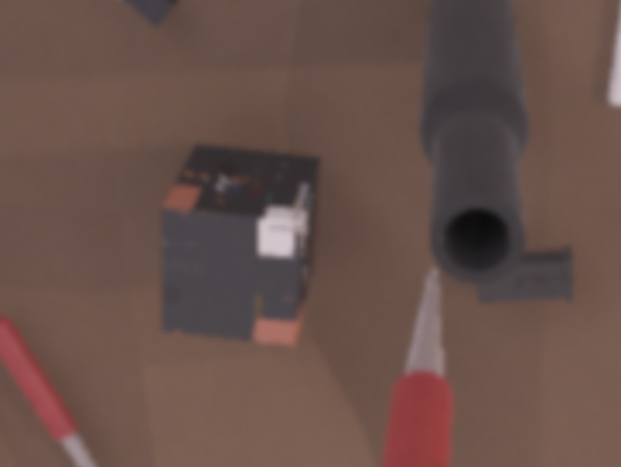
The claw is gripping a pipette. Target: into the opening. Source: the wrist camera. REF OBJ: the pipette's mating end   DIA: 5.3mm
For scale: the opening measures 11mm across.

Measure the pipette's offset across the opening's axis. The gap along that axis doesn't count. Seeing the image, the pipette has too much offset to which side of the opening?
The left
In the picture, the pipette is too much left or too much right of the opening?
Too much left
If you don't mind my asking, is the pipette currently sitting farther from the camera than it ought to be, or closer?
farther
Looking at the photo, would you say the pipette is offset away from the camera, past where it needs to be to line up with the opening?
Yes
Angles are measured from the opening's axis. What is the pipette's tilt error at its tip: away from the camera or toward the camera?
The tip is off by 2.1° away from the camera.
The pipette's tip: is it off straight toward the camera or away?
Away, by 2.1°.
